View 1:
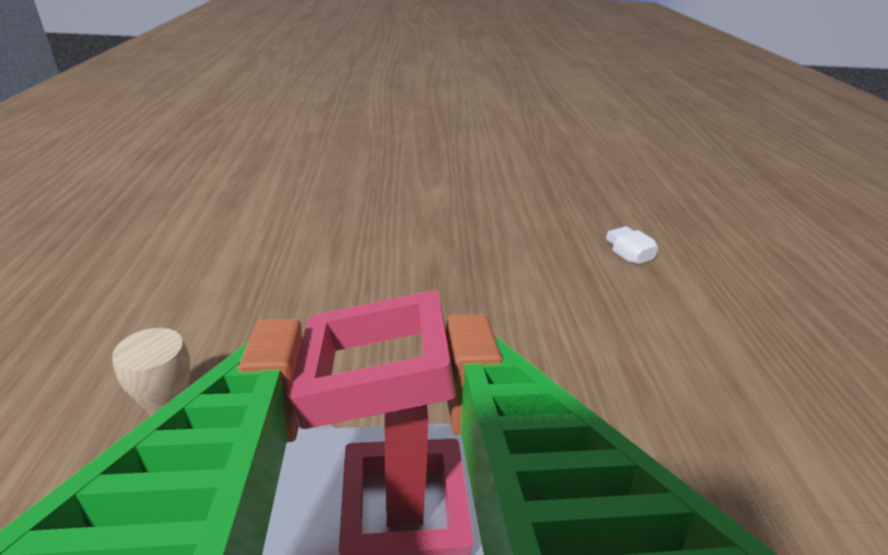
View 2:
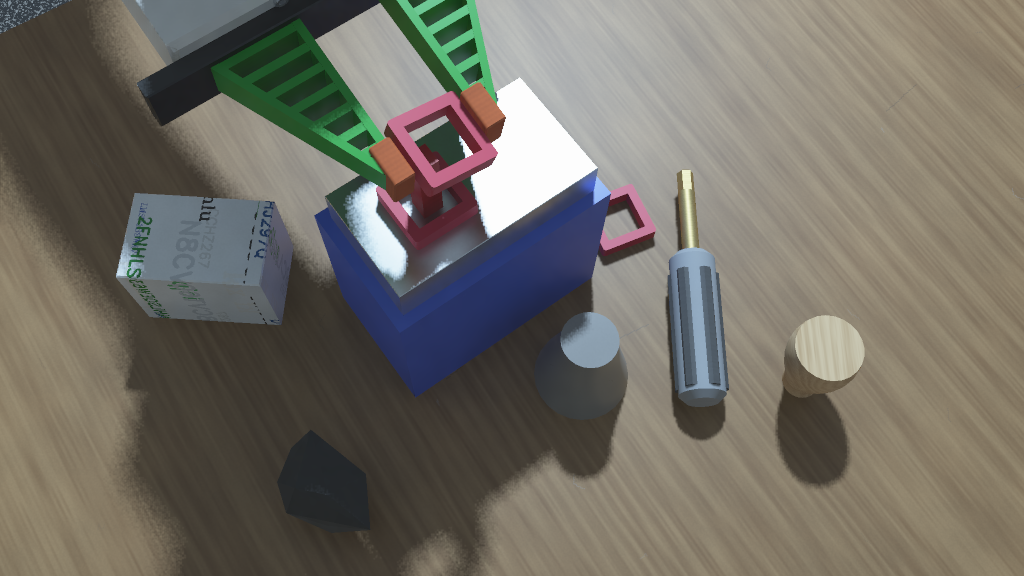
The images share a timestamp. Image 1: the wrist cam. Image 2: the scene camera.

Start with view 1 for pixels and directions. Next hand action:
Swing the held collar's top 12.6° to the right and 9.0° nearer to the camera, pivoting on its bottom. Move the held collar 4.6 mm to the right. Then guide it straight on.
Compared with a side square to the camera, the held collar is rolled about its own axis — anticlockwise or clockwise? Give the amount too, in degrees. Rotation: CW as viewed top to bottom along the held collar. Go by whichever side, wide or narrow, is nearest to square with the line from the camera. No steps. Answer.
10.3° clockwise
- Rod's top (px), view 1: (405, 404)
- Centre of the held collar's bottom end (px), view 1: (379, 368)
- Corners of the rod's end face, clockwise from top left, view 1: (384, 389), (425, 388), (428, 420), (384, 422)
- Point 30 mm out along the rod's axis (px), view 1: (407, 266)
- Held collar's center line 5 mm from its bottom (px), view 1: (373, 345)
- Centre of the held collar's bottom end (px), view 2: (438, 148)
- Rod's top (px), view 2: (421, 158)
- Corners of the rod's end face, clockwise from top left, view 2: (404, 155), (425, 143), (438, 160), (418, 173)
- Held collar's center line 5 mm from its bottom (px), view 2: (442, 140)
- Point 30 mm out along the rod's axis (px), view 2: (415, 106)
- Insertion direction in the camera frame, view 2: [-0.02, 0.38, 0.92]
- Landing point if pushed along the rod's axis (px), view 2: (439, 158)
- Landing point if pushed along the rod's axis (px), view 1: (380, 392)
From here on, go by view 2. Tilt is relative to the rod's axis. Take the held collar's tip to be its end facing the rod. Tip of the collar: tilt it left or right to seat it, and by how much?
Right by 15.4°
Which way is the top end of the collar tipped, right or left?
It's tipped right.
